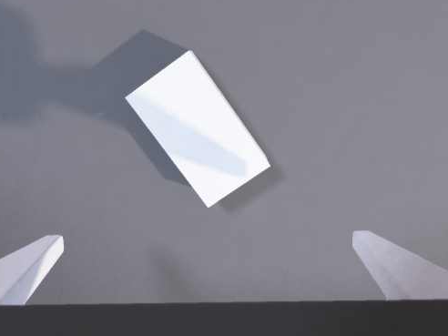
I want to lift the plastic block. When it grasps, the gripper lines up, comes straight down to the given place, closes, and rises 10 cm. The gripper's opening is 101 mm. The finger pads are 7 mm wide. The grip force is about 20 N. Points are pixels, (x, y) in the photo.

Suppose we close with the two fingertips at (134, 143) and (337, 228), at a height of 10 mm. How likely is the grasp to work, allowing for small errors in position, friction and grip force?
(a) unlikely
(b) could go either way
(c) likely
a
